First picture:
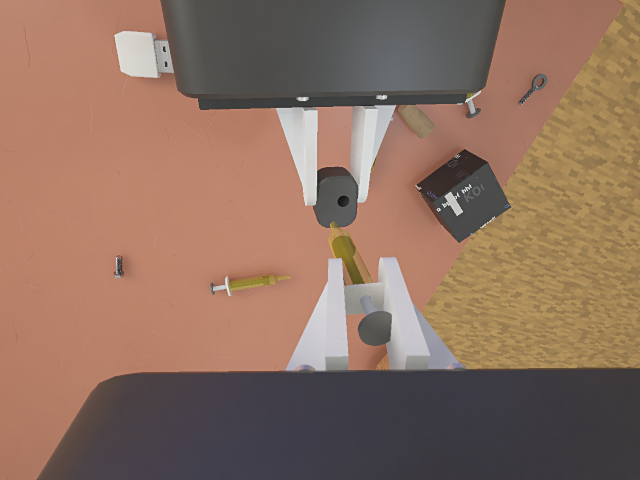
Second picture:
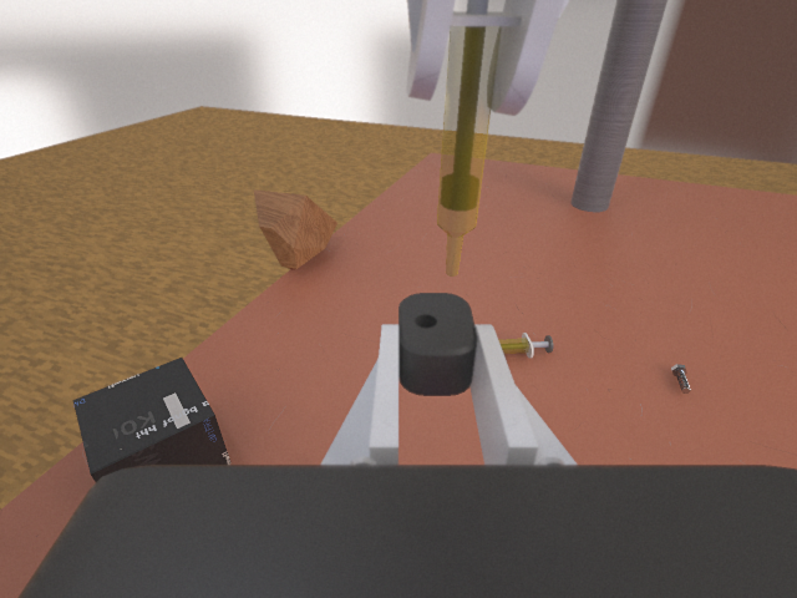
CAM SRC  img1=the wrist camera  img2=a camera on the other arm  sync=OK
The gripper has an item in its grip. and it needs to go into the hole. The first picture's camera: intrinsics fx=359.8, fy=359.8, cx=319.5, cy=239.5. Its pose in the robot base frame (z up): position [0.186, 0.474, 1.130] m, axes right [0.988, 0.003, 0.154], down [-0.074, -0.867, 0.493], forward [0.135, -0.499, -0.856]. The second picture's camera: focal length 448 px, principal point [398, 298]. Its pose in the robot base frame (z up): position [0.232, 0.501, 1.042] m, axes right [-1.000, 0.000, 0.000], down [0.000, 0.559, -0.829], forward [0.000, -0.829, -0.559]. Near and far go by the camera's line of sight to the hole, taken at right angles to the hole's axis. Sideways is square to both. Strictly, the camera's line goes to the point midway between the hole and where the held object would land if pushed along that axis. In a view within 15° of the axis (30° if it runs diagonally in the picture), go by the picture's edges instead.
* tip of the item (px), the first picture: [333, 224]
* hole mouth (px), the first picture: [343, 201]
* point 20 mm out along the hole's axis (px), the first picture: [352, 218]
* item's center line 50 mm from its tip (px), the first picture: [358, 282]
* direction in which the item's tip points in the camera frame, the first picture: [-0.14, -0.45, 0.88]
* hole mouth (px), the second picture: [425, 321]
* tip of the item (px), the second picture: [451, 273]
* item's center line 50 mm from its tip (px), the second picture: [471, 73]
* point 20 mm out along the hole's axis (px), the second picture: [428, 258]
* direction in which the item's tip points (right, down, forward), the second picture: [-0.01, 0.80, 0.60]
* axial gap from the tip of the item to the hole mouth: 11.5 mm
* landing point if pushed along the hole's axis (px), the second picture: [449, 306]
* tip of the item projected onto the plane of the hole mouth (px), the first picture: [329, 214]

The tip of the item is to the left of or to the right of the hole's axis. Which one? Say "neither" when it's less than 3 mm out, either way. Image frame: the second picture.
right

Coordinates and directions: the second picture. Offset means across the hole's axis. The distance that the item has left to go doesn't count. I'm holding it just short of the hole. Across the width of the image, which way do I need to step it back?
To the left.

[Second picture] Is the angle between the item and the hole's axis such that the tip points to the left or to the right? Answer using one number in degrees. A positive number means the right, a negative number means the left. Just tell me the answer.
-0.8

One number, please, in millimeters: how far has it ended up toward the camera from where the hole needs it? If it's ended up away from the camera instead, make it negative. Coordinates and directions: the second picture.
-7.6 mm

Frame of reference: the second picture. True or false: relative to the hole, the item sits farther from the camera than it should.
True

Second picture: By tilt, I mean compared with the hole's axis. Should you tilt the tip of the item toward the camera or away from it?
toward
